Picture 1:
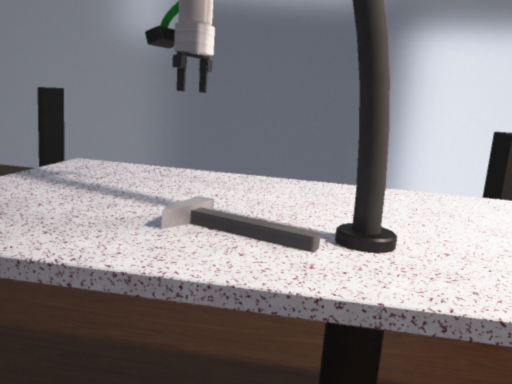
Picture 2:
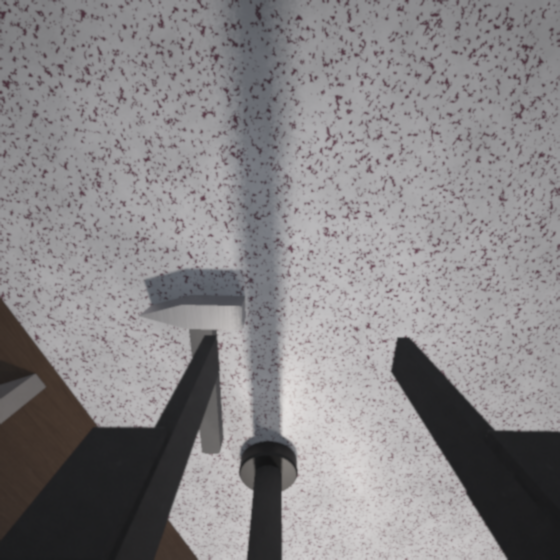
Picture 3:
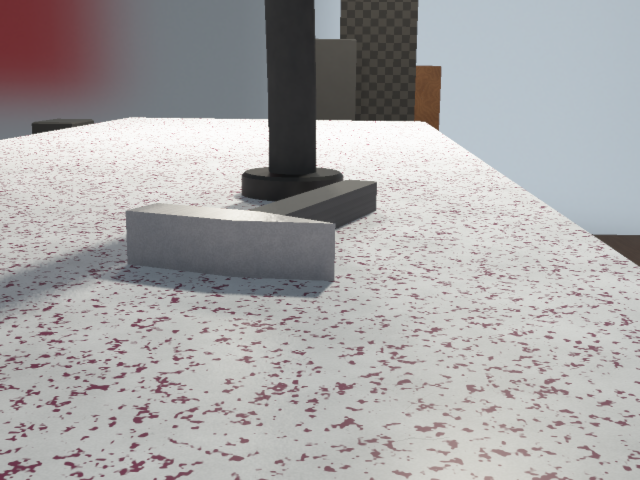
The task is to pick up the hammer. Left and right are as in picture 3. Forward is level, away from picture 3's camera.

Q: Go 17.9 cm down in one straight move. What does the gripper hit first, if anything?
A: Nothing
